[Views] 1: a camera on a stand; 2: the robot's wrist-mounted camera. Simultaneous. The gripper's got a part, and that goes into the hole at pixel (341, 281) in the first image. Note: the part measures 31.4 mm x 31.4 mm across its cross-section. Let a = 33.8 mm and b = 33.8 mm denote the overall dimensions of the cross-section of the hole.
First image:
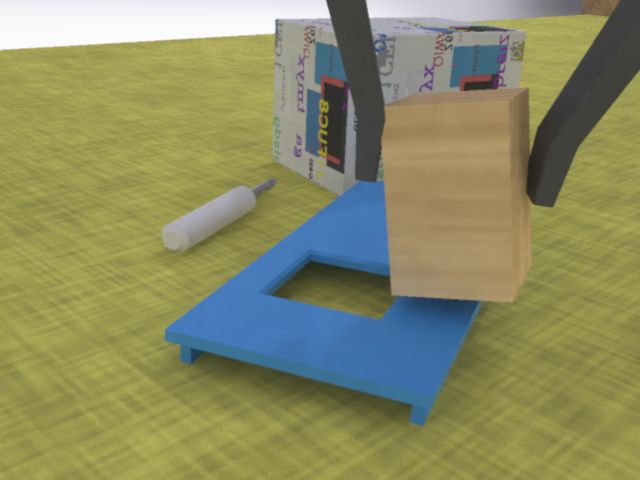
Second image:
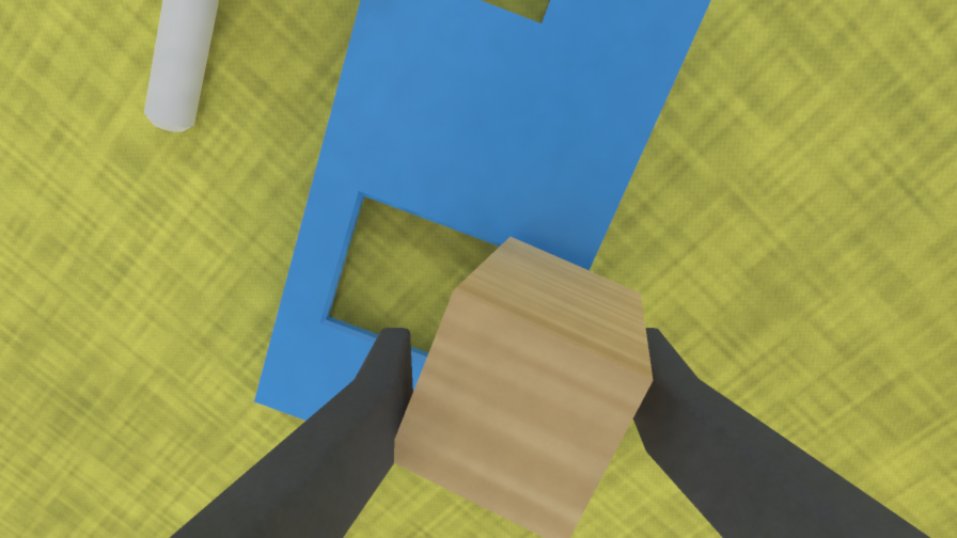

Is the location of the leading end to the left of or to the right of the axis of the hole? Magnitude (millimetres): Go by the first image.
Right, 33.8 mm

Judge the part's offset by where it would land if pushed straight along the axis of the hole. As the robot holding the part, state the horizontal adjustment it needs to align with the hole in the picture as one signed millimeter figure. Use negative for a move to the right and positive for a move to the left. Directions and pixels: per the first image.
+33.8 mm

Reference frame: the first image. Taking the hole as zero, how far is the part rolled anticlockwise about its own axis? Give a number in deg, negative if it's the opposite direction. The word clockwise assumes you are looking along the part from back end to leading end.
-0.9

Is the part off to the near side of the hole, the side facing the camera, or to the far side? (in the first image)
near

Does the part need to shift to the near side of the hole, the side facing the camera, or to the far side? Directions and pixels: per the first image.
far

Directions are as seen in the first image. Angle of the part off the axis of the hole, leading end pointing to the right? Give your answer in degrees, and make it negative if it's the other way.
8.1

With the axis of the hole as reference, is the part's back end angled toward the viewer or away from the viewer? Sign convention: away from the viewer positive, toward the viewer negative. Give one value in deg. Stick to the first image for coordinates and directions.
5.1

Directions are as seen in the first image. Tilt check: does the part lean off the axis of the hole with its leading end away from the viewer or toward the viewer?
Toward

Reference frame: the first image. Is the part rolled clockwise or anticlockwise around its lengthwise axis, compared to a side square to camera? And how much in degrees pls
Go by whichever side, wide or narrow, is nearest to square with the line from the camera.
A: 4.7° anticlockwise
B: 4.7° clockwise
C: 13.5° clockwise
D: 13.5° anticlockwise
C

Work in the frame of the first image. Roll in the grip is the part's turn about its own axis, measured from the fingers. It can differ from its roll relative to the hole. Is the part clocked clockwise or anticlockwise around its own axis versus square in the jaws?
Clockwise

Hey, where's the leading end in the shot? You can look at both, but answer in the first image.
(464, 279)

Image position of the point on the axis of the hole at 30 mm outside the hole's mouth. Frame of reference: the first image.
(347, 180)

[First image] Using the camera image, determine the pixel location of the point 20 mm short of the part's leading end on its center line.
(461, 208)

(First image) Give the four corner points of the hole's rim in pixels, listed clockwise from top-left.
(262, 292), (310, 250), (415, 271), (379, 317)

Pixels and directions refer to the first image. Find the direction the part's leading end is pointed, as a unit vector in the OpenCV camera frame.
[0.09, 0.96, 0.26]

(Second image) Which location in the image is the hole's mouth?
(408, 285)

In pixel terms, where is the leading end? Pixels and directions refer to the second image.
(547, 325)

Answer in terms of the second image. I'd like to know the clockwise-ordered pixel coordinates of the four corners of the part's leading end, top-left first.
(510, 236), (640, 293), (582, 410), (461, 354)

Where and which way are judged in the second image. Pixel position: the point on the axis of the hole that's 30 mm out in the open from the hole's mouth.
(377, 338)

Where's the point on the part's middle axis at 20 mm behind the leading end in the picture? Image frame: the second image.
(535, 355)

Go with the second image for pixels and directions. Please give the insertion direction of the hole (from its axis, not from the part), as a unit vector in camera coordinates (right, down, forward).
[0.09, -0.32, 0.94]

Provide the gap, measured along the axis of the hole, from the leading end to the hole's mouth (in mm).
5.6 mm

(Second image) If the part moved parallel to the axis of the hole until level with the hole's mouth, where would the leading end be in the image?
(546, 315)

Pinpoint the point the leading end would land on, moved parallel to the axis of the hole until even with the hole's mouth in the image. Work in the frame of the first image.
(461, 297)
